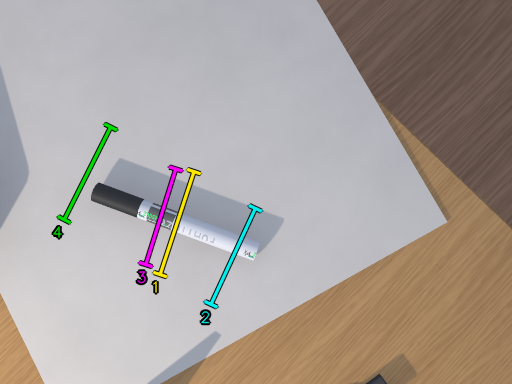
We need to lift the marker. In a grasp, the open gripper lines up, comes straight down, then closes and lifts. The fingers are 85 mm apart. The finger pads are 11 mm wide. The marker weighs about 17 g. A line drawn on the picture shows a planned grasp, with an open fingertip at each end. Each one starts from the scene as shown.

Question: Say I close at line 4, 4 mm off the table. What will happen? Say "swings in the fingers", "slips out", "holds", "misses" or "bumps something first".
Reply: misses

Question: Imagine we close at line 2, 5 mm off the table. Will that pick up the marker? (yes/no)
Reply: yes
